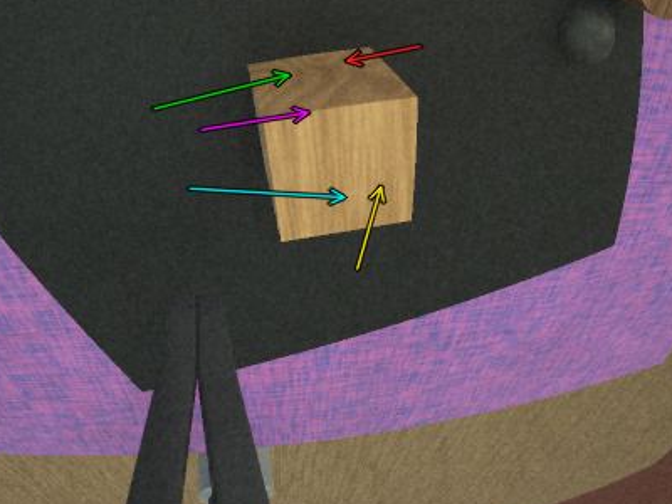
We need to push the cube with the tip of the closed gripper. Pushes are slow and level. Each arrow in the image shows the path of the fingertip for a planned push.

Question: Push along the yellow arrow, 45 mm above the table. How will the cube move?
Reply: It slides, and turns counterclockwise by about 15° (seen from above).
